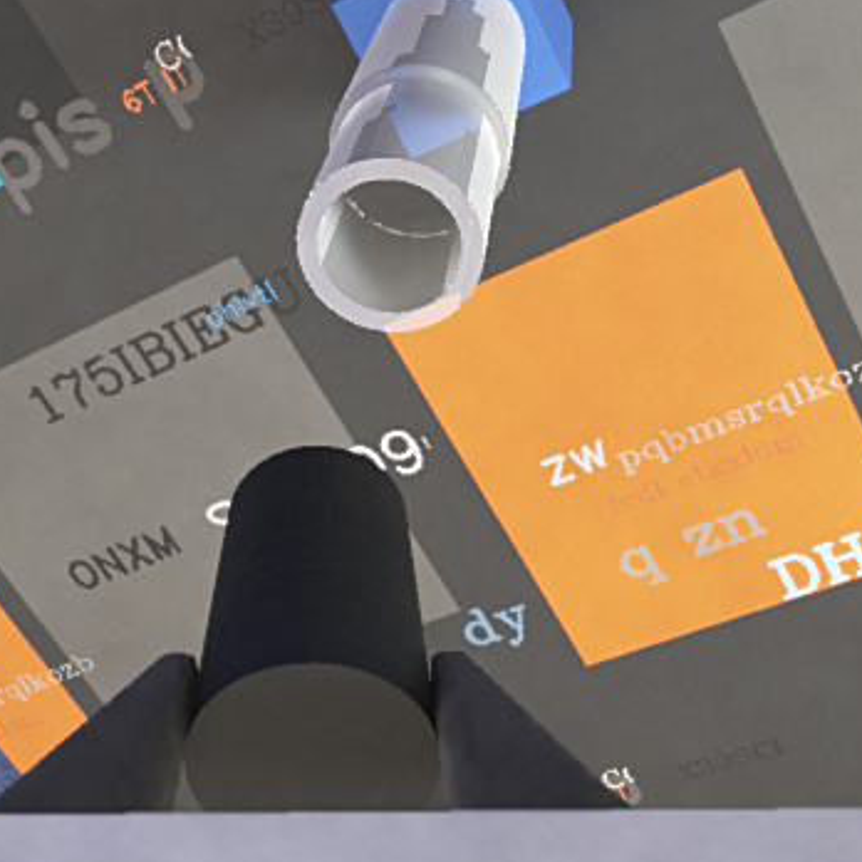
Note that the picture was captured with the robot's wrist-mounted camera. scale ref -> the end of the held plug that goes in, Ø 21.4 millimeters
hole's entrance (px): (389, 247)
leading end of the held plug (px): (317, 521)
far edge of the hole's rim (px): (371, 309)
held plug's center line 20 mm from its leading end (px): (315, 637)
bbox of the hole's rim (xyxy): [318, 179, 462, 312]
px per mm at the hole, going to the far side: 6.1
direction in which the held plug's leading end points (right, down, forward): [0.00, -0.46, 0.89]
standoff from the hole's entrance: 64 mm
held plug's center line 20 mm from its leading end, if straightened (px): (283, 637)
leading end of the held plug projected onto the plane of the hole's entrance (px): (388, 278)
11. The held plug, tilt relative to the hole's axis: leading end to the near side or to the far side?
far side
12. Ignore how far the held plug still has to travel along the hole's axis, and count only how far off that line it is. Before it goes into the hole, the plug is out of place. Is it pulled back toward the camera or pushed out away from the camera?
Pushed out
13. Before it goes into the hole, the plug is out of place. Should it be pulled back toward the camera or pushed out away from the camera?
Pulled back
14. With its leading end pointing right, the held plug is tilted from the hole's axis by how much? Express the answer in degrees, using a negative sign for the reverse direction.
-9
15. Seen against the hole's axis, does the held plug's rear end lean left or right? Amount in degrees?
9° right
